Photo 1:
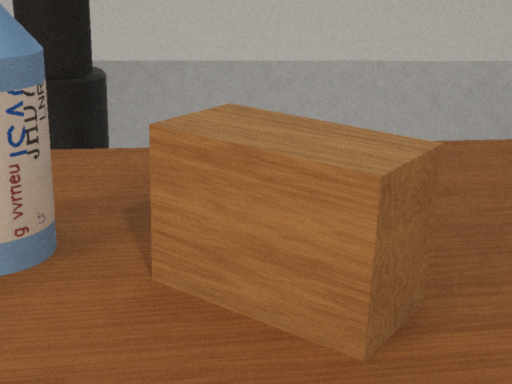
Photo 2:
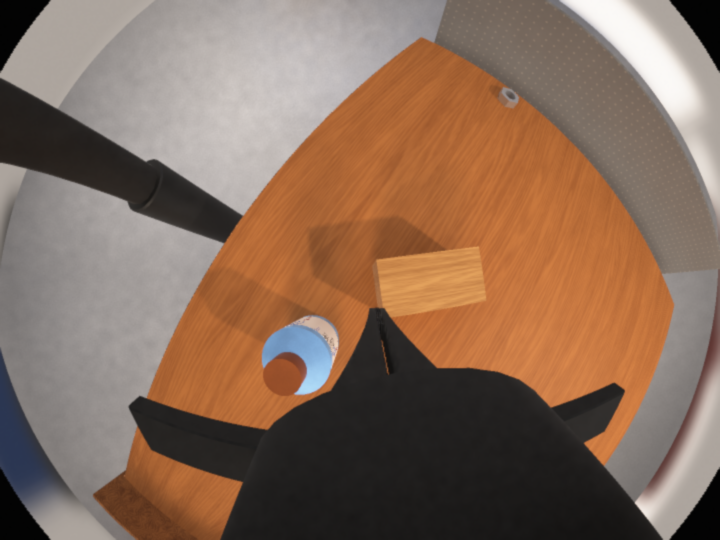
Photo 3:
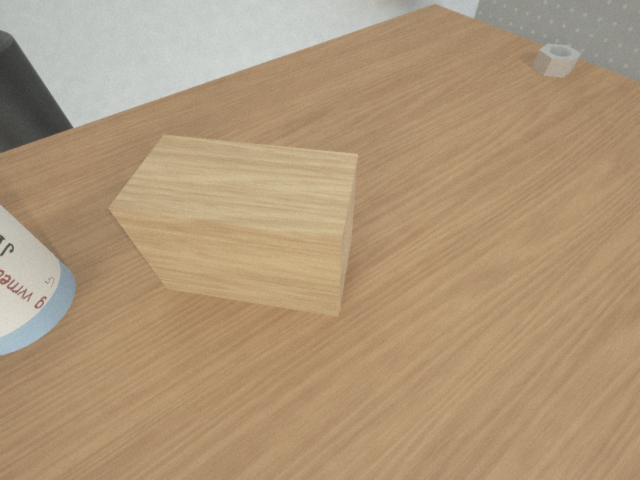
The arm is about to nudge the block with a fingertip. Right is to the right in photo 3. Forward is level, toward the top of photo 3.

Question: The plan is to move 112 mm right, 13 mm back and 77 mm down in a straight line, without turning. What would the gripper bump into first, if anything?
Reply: Nothing
